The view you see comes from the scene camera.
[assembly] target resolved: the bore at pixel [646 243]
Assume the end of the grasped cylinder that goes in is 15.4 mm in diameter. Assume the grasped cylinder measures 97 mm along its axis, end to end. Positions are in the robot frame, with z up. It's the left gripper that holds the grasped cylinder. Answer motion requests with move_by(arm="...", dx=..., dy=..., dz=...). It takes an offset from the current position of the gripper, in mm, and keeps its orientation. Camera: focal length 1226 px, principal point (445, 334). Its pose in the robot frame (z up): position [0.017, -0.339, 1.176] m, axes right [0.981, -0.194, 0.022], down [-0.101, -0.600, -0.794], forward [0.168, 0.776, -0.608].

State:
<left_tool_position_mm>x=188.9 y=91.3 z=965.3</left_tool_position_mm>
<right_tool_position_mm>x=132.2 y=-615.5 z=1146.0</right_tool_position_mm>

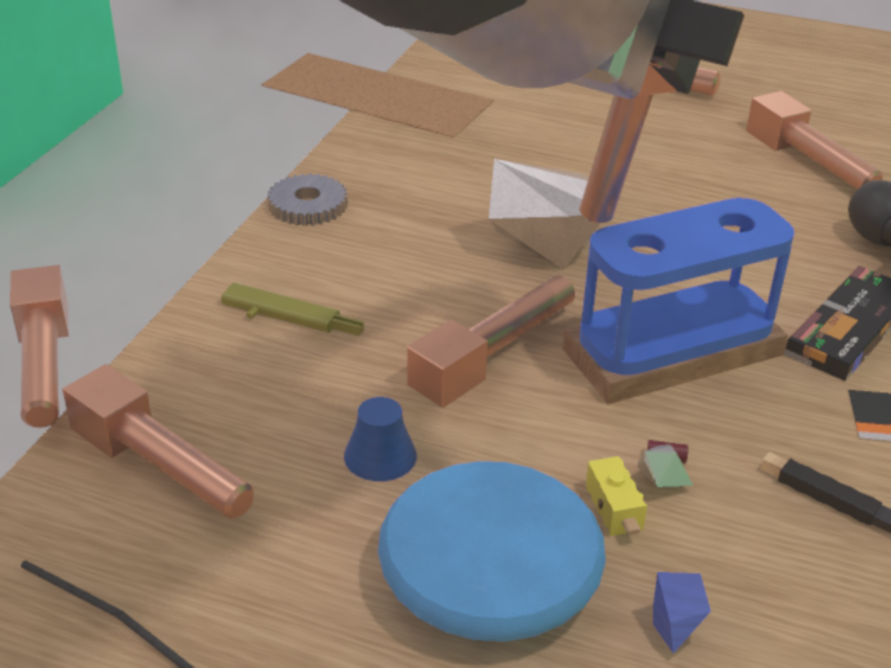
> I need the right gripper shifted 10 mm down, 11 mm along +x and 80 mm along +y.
move_by(arm="right", dx=11.0, dy=80.0, dz=-10.0)

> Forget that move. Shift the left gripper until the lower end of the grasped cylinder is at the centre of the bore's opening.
move_by(arm="left", dx=18.0, dy=-18.1, dz=-4.7)
